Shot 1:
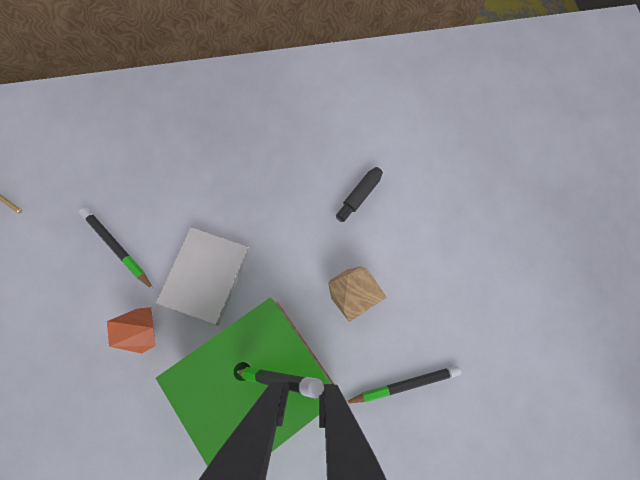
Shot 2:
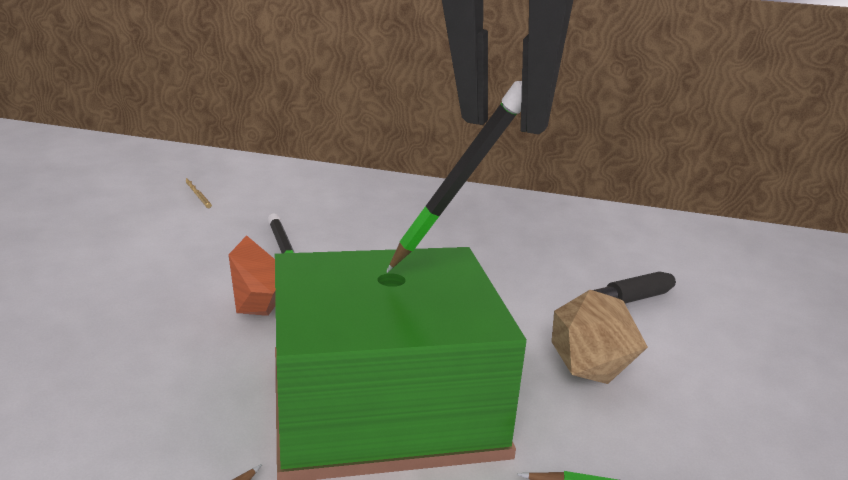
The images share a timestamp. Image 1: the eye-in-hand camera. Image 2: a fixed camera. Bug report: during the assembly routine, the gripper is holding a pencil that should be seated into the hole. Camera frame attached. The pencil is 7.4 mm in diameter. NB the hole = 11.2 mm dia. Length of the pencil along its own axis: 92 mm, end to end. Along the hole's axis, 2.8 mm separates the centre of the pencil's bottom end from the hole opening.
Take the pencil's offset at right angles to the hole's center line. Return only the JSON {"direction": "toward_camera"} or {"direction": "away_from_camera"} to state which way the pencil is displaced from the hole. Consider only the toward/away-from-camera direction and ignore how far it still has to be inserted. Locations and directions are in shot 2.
{"direction": "away_from_camera"}
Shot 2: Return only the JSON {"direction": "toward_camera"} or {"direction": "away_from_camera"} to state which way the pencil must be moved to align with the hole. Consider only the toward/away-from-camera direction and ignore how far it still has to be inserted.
{"direction": "toward_camera"}
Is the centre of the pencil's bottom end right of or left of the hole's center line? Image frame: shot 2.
left
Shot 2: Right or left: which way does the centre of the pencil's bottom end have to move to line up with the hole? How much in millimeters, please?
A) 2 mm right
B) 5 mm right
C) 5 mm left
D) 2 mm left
A
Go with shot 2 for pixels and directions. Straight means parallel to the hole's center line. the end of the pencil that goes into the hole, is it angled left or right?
left
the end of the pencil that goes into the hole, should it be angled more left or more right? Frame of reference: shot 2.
right
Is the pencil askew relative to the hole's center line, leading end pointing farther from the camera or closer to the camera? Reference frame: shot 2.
farther
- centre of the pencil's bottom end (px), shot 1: (237, 371)
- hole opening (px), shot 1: (242, 371)
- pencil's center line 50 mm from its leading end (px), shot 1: (272, 379)
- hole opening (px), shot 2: (391, 279)
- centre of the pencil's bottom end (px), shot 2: (387, 271)
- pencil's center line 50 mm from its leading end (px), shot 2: (455, 179)
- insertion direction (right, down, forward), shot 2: [-0.06, 0.91, 0.41]
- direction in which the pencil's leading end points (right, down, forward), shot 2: [-0.52, 0.68, 0.52]
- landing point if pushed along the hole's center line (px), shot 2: (386, 278)
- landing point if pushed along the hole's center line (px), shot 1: (238, 371)
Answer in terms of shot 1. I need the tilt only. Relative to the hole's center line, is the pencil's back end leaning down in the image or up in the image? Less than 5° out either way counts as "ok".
ok
